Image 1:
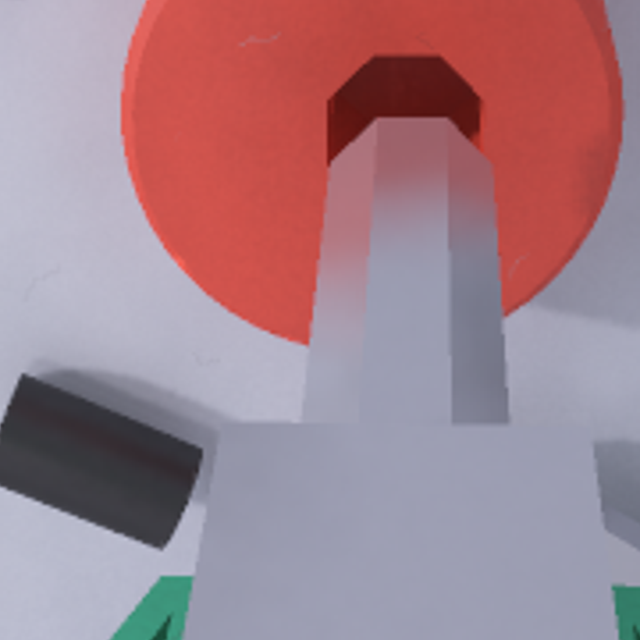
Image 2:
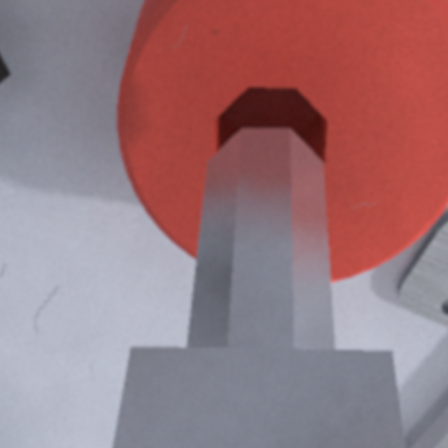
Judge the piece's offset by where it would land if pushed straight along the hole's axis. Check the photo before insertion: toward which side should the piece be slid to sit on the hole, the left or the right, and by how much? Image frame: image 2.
The right, 0.8 mm
